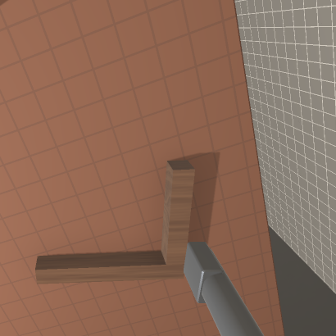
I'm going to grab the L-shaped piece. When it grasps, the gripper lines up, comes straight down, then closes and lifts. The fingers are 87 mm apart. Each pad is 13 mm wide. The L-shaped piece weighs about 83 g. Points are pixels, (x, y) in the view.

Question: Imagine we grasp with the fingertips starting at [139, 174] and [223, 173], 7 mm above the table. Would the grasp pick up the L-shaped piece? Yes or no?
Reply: Yes
